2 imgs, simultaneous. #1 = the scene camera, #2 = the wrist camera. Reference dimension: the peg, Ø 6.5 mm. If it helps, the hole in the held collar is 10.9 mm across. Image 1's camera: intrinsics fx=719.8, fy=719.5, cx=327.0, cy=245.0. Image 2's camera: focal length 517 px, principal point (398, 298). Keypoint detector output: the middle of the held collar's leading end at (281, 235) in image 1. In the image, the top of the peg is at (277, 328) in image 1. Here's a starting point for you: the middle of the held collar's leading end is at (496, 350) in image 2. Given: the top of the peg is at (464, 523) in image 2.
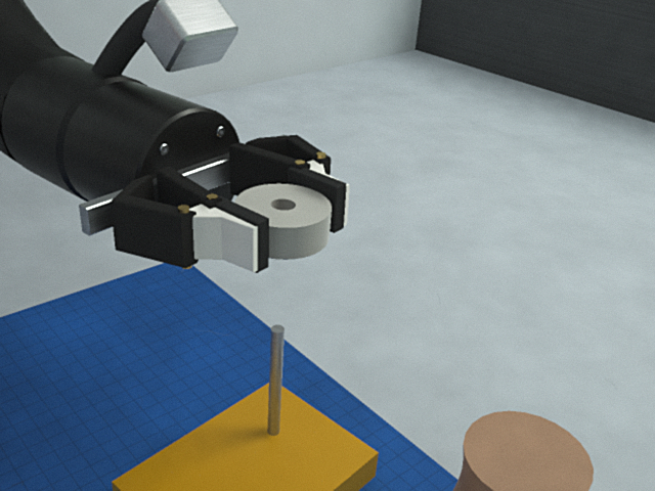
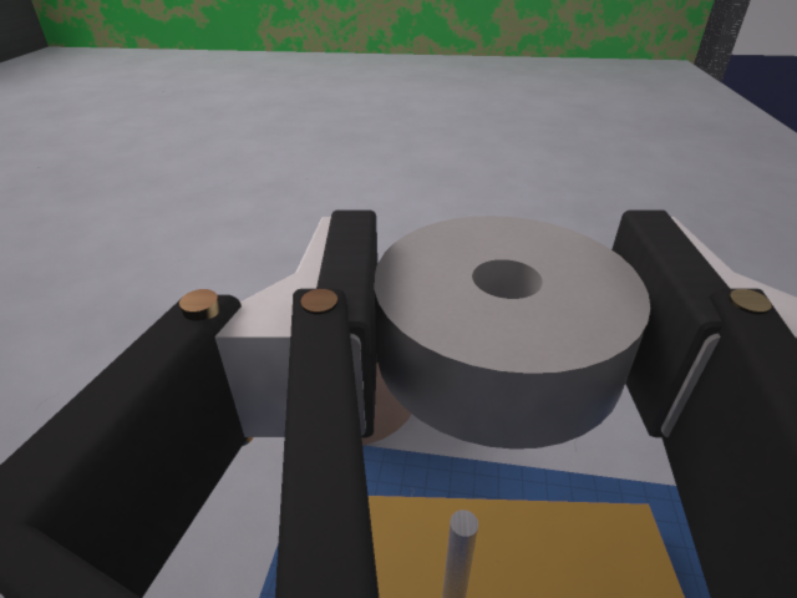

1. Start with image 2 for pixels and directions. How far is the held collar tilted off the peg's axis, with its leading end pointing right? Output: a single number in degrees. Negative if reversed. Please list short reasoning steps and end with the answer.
Leading end at (496, 350)
10 mm back along its center line: (503, 305)
If it were straight, that would be at (503, 305)
The difference has a component of 0.4 px left
At about 6.3 px/mm, that's 0.4 / 6.3 = 0.1 mm
Its tail end leans asin(0.1 / 10) = 1° that way, so its leading end points right
Answer: 1

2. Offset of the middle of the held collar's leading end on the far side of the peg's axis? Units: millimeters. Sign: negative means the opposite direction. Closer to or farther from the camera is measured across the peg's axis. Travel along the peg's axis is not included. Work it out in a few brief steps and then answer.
Image 2: leading end at (496, 350), peg at (464, 523)
Image 1: leading end at (281, 235), peg at (277, 328)
Let g be the gap along the axis, d the offset away from image 2's camera, and s the offset to the right in image 2
s ≈ 1.3 mm
In image 2 it looks 28.3 mm out along the axis: 0.5 g + 0.86 d - 0.01 s = 28.3
In image 1 it looks 40.8 mm out along the axis: 0.8 g - 0.5 d - 0.33 s = 40.8
Solving: g = 52.9 mm, d = 2.2 mm
Answer: 2.2

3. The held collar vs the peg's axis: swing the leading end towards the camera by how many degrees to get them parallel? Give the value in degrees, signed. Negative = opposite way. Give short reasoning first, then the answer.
If it were straight, the held collar would be seen about 48° from end-on
It's seen about 48° from end-on
Its tail end leans 48 - 48 = 0°
Answer: 0

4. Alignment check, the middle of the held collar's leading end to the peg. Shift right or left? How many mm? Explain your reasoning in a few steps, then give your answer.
Leading end at (496, 350), peg at (464, 523)
Gap along the axis ≈ 52.6 mm
Pushed straight on, it lands at (470, 516)
Its miss has a component of 5.5 px right
Scale that way ≈ 4.37 px/mm
Offset = 5.5 / 4.37 = 1.3 mm
Answer: 1.3 mm left
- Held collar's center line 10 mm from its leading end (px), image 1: (282, 215)
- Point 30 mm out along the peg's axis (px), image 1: (279, 275)
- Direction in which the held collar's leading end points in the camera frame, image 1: [-0.07, 0.87, 0.50]
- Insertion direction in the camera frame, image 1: [-0.07, 0.87, 0.50]
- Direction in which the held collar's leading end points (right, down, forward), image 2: [0.01, 0.80, 0.60]
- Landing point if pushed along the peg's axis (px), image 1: (277, 331)
